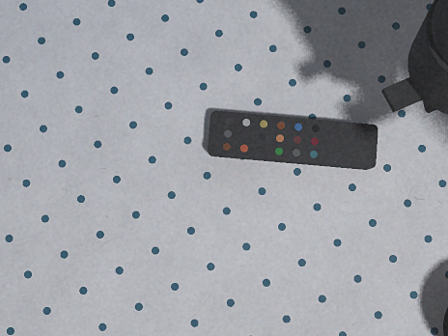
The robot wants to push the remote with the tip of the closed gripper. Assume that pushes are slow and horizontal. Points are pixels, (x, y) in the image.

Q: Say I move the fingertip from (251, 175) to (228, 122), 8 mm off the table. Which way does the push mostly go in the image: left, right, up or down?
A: up

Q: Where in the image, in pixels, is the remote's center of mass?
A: (291, 140)

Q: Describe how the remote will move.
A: It slides, and turns clockwise by about 25° (seen from above).
